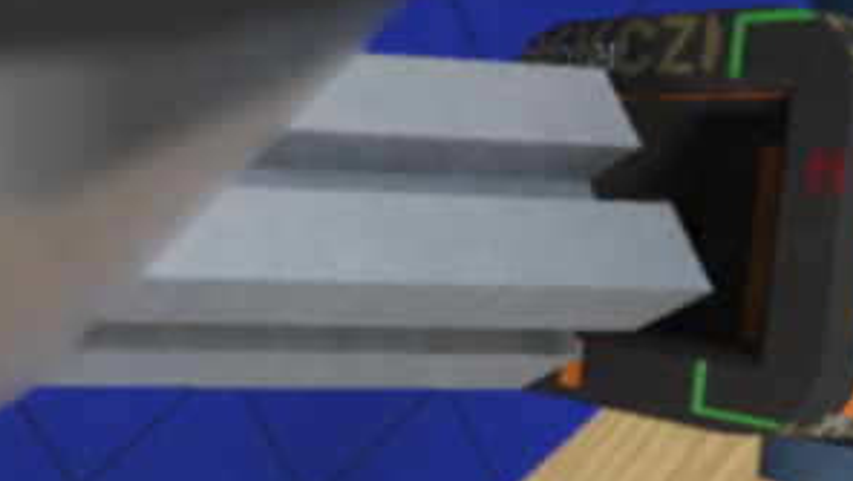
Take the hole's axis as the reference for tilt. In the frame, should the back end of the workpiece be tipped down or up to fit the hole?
up

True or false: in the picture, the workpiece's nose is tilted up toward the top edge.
True

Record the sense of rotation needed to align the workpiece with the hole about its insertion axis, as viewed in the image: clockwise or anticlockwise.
clockwise

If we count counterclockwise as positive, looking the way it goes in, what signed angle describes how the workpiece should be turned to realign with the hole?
-32°

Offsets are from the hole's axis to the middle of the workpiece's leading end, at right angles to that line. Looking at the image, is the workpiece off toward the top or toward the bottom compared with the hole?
It's off toward the bottom of the image.

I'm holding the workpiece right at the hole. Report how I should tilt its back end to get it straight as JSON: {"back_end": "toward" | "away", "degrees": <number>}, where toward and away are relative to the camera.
{"back_end": "toward", "degrees": 2}

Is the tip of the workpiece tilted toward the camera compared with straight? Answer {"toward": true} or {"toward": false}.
{"toward": true}

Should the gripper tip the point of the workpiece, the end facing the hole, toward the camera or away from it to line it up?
Away from it
